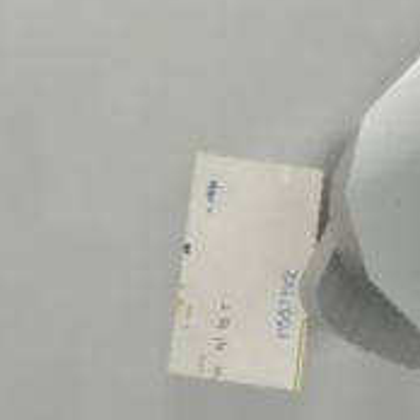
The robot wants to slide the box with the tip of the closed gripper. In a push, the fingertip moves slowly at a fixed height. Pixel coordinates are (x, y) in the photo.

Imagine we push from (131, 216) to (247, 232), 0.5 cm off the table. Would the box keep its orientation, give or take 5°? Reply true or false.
false
